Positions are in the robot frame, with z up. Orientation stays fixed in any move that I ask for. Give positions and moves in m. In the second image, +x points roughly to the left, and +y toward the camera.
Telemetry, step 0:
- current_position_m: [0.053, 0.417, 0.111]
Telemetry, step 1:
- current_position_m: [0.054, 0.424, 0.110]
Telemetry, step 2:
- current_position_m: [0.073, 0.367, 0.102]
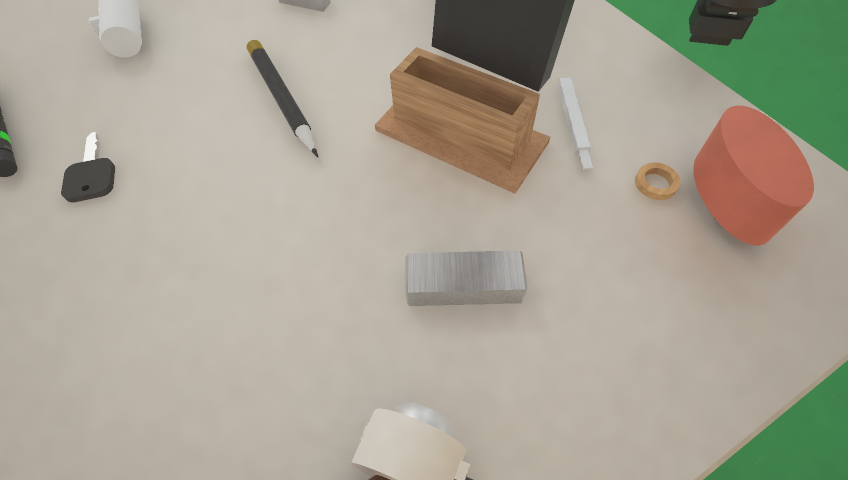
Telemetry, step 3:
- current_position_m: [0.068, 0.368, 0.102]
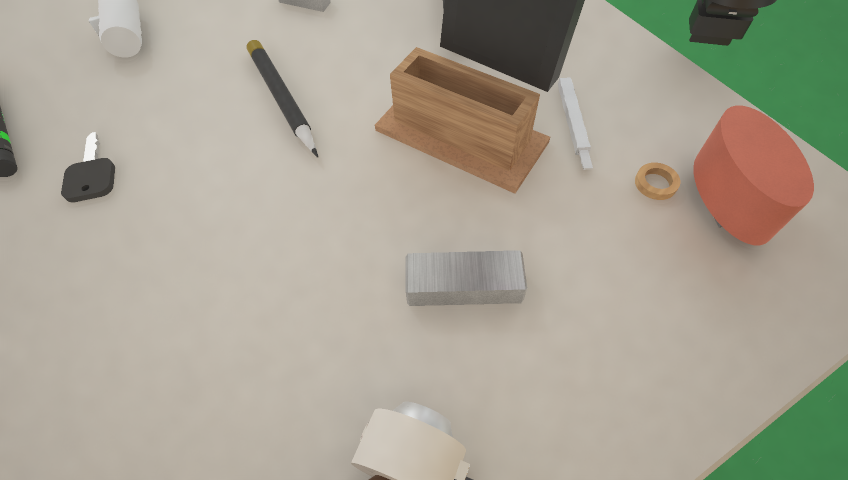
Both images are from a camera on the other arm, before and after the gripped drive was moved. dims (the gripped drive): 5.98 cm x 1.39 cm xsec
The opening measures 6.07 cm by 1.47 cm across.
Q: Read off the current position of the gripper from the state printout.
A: [0.068, 0.368, 0.102]
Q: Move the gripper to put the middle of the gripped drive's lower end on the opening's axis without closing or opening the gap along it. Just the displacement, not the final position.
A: [0.018, 0.013, 0.000]
